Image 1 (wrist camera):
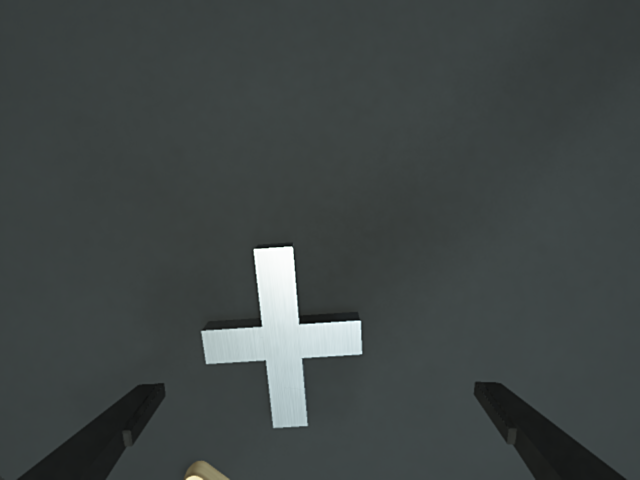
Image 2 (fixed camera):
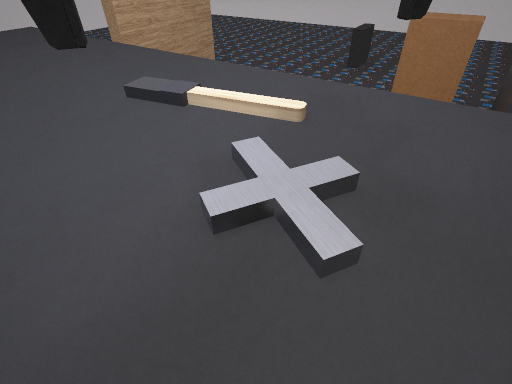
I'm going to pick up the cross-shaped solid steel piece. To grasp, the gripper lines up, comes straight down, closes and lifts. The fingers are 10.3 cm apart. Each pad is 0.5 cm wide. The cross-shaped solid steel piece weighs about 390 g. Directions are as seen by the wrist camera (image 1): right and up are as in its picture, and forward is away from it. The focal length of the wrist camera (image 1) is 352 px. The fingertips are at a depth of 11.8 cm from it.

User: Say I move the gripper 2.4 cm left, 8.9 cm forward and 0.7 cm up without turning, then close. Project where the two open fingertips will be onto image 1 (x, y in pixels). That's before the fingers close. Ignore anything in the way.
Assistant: (190, 313) and (366, 312)

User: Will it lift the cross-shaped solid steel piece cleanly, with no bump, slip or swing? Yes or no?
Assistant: Yes

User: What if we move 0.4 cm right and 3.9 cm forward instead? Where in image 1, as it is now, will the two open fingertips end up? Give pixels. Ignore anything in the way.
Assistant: (212, 352) and (444, 351)

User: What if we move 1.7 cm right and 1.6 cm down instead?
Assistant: (216, 436) and (524, 435)
